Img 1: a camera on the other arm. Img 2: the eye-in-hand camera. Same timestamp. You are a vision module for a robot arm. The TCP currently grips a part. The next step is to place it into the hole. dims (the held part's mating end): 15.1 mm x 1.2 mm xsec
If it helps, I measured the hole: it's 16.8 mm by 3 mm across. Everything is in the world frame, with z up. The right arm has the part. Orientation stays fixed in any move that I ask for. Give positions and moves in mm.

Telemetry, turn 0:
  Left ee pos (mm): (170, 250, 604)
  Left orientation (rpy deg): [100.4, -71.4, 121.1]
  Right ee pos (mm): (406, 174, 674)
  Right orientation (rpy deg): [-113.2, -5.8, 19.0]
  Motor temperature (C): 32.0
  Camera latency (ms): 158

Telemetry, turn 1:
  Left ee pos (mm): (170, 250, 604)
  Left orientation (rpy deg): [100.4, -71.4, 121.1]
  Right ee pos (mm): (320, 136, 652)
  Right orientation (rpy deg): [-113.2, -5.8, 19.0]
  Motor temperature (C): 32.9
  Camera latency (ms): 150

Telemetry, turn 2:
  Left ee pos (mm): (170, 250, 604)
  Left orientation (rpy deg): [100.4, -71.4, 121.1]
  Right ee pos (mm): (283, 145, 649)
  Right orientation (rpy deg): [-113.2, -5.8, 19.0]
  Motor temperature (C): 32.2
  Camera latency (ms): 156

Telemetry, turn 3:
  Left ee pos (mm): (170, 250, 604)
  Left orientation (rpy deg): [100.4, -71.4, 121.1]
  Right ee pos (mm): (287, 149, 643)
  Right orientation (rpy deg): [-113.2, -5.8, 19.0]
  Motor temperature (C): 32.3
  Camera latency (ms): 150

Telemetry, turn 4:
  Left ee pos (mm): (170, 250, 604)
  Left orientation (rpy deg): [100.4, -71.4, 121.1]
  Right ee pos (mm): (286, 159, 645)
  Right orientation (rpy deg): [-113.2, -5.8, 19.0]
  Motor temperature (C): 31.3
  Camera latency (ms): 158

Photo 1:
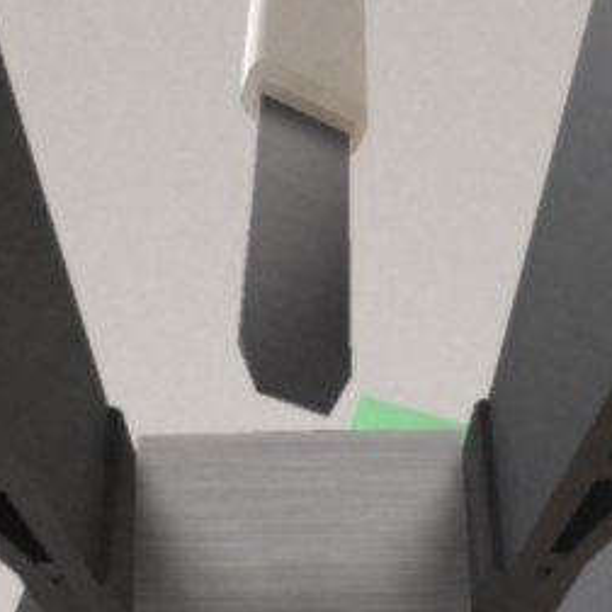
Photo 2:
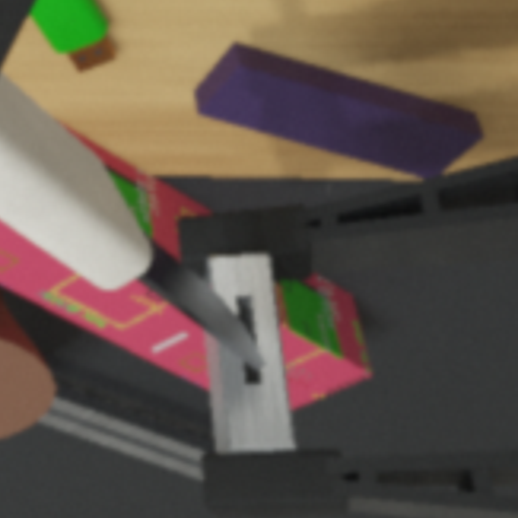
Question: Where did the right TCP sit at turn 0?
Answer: (406, 174, 674)
